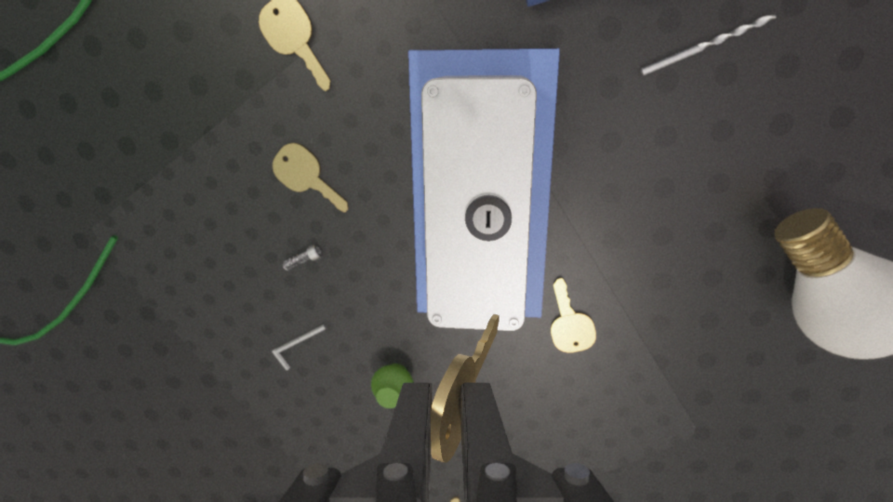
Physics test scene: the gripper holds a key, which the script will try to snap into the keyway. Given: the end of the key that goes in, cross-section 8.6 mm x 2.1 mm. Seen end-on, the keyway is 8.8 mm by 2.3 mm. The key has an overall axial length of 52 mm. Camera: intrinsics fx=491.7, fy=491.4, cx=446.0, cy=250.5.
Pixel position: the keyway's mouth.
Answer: [488, 219]
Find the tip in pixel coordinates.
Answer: [496, 317]
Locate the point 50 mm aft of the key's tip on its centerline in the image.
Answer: [437, 441]
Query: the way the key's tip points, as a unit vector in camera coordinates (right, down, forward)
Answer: [0.38, -0.54, 0.75]
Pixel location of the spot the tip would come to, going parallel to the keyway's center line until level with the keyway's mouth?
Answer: [499, 238]
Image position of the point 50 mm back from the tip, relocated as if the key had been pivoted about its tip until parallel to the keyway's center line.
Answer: [493, 417]
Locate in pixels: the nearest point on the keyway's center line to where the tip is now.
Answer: [480, 291]
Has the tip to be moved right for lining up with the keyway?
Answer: No
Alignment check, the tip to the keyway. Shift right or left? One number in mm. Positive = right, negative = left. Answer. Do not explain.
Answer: -5.9
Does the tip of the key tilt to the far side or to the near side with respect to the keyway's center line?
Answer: Near side
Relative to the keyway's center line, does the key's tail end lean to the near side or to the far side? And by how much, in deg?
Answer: Far side, 15 degrees
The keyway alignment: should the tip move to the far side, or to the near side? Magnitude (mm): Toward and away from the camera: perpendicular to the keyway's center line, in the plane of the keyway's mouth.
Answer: Near side, 9.1 mm
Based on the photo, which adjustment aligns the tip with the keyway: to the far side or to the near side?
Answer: Near side
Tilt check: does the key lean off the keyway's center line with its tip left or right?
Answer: Right
